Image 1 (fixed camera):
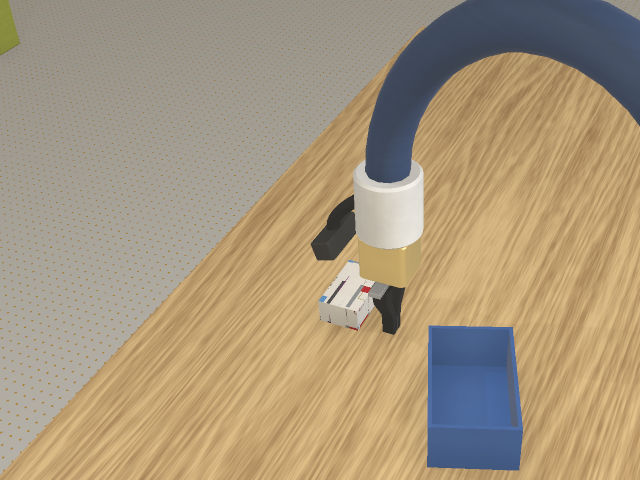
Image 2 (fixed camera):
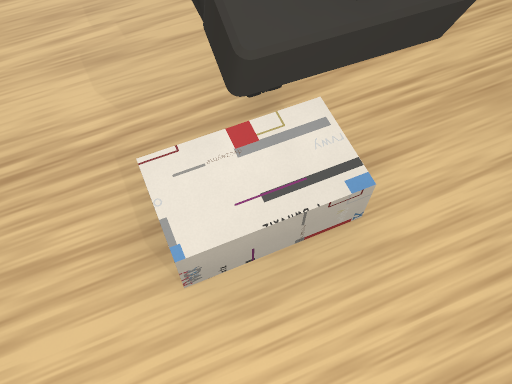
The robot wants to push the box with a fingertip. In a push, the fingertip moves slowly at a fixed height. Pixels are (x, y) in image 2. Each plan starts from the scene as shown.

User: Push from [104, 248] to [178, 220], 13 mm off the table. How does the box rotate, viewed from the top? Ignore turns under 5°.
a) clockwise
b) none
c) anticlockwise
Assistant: b

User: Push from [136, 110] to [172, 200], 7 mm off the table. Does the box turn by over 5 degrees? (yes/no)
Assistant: yes

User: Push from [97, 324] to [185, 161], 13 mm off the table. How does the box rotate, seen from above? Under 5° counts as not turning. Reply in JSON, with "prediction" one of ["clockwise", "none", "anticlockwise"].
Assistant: {"prediction": "clockwise"}

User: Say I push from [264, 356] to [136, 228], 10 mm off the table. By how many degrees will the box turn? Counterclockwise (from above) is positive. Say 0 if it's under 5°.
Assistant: -33

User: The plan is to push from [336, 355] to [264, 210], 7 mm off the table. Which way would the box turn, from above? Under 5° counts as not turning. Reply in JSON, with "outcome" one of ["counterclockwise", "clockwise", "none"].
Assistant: {"outcome": "none"}

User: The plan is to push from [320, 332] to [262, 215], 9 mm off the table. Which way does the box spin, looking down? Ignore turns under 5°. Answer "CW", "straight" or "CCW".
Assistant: straight

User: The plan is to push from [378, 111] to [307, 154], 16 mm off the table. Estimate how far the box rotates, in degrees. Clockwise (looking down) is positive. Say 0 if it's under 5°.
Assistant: 0

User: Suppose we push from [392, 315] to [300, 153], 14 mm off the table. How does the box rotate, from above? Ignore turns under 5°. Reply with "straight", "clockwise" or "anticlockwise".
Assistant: anticlockwise

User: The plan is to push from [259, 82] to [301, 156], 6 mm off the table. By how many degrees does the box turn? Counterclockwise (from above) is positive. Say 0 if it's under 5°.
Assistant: -18

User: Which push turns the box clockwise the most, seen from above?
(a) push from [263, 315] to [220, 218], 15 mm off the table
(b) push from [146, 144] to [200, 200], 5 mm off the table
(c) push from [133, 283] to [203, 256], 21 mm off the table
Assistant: (a)
